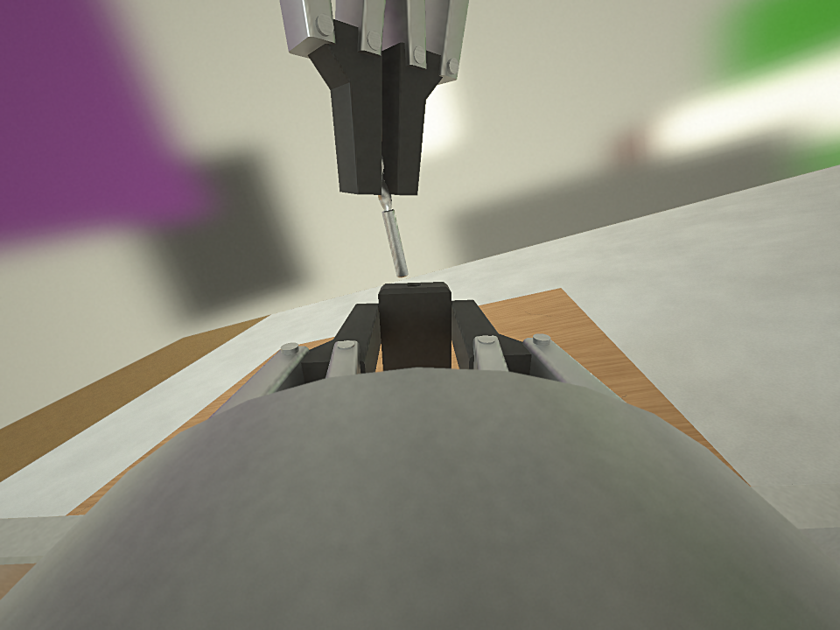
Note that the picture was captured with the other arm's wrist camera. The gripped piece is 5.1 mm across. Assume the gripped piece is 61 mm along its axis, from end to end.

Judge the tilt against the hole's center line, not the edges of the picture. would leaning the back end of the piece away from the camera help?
yes

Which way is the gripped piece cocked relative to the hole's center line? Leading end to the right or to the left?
right

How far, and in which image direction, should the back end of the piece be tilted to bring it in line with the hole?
9.8° to the right

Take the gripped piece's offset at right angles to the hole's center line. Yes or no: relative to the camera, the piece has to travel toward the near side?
Yes

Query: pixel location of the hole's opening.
x=413, y=284

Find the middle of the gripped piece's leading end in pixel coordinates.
x=402, y=276

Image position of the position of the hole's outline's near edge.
x=413, y=286

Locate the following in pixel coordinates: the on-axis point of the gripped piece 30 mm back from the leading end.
x=386, y=202

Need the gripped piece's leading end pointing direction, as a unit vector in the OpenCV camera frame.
[0.19, 0.90, 0.39]

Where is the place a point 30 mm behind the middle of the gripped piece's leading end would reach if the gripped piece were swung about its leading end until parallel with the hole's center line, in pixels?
x=399, y=201

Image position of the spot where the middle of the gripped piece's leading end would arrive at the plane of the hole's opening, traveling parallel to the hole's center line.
x=403, y=280
